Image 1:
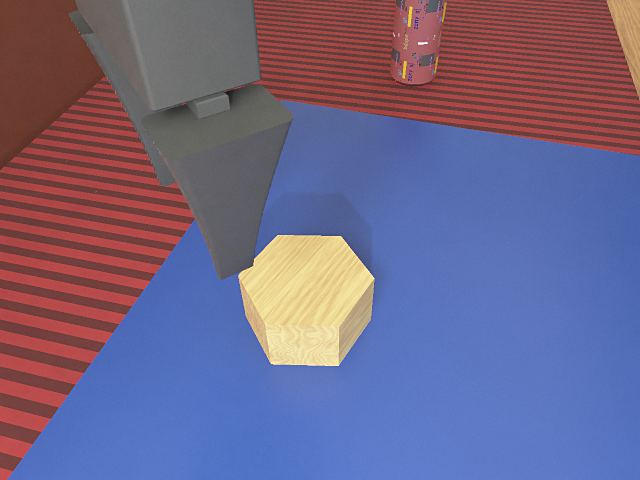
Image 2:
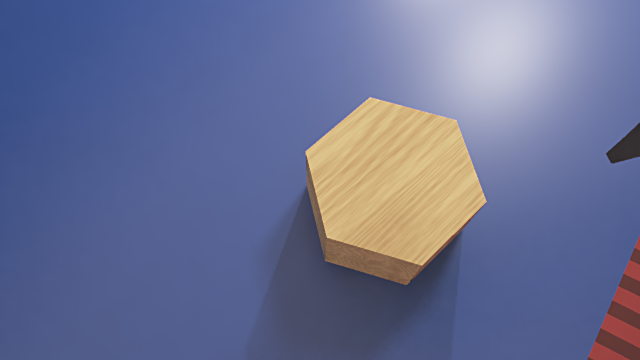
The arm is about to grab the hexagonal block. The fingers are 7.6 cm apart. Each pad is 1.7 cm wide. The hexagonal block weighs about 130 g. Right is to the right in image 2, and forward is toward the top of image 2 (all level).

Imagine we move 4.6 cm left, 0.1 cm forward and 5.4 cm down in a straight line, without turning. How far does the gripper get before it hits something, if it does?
All the way
